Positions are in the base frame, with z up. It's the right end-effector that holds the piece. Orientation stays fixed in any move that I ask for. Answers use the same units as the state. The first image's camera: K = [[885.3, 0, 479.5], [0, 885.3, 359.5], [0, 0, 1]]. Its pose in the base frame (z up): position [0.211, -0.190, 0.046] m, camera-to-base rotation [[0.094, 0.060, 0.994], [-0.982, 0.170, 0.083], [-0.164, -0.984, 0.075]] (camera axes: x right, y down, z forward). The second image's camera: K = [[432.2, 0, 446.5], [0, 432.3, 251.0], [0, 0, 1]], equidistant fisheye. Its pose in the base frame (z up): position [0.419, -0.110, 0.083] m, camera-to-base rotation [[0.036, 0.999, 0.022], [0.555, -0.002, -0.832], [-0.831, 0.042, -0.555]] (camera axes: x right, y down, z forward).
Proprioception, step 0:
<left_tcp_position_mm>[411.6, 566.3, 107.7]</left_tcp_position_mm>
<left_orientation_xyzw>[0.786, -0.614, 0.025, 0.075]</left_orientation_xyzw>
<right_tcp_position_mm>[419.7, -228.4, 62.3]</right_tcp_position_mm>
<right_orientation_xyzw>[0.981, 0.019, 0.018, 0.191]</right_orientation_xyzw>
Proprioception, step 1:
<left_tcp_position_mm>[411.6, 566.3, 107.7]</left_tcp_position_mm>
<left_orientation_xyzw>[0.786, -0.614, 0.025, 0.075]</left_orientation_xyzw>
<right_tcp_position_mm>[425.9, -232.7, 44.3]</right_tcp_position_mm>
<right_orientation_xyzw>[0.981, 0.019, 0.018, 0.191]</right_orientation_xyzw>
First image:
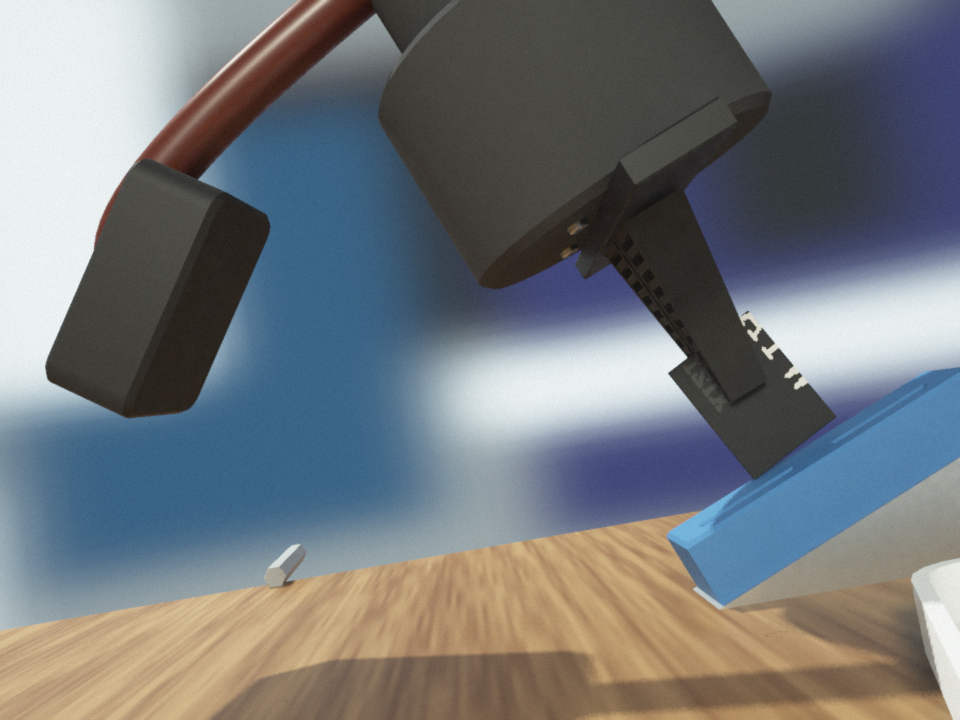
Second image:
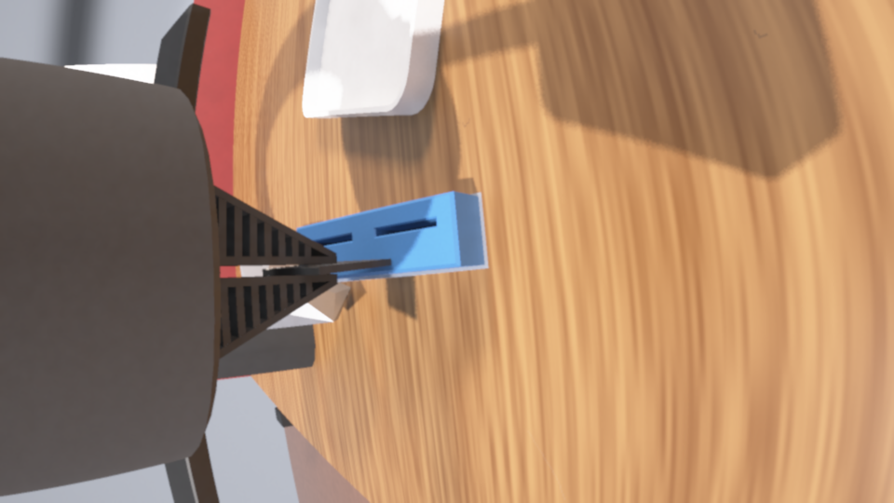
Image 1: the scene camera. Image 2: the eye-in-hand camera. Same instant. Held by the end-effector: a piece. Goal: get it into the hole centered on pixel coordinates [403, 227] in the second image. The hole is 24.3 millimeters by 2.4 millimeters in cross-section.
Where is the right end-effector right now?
[425.9, -232.7, 44.3]

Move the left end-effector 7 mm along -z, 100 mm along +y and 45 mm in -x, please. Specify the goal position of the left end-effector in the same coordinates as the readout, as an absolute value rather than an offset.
[366.6, 666.3, 100.7]

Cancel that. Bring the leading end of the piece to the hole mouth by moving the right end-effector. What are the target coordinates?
[415.2, -217.9, 36.3]
